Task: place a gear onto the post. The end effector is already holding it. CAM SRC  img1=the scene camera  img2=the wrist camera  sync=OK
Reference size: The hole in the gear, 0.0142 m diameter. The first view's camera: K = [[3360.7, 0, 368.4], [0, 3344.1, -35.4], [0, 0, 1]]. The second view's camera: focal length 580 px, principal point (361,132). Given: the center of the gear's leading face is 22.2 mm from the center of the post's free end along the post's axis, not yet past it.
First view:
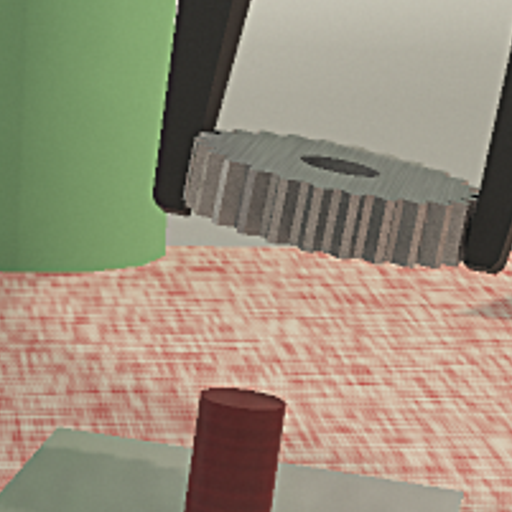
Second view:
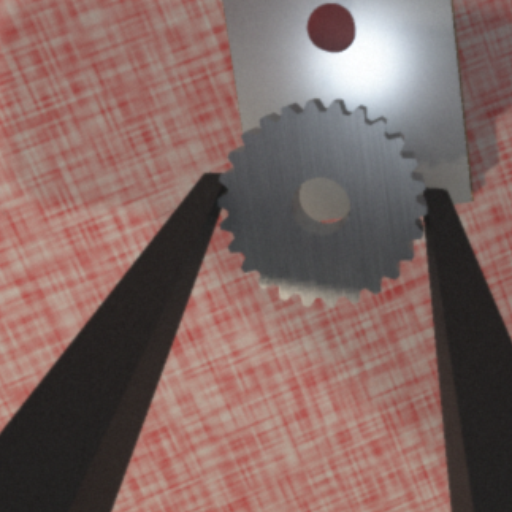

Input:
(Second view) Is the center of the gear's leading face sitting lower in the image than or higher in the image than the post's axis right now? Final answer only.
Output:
lower

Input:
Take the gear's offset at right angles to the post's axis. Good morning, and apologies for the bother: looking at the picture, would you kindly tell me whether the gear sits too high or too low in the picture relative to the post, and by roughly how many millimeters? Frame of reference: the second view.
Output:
Too low, by 44.3 mm

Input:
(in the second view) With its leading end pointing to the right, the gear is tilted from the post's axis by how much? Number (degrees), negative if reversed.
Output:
4

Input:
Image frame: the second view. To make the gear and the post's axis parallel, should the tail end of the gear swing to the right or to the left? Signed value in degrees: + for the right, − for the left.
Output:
4

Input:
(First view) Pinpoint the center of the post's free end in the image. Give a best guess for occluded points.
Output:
(243,398)

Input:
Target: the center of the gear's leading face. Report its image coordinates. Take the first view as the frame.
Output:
(327,227)

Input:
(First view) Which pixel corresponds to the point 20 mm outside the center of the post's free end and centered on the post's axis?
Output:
(260,276)

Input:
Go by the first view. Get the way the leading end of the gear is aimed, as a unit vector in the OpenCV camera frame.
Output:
[-0.20, 0.97, 0.11]

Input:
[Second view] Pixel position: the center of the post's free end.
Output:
(331,27)

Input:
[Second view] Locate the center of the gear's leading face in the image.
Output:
(326,196)

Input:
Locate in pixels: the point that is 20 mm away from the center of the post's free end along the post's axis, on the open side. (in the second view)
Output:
(327,23)

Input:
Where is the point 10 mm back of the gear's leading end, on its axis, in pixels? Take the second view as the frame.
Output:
(321,205)

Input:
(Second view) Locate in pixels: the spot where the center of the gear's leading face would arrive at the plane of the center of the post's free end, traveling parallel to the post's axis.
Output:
(330,178)

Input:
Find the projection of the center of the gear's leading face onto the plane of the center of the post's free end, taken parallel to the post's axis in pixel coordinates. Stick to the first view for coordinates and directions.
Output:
(309,352)
